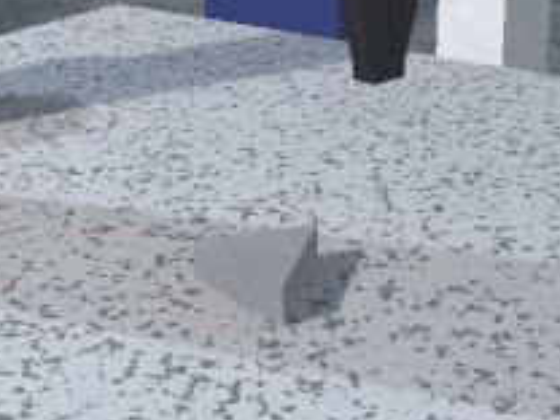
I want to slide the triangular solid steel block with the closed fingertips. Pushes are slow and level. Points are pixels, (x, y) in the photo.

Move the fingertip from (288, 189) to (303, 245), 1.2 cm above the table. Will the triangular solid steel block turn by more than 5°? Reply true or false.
true
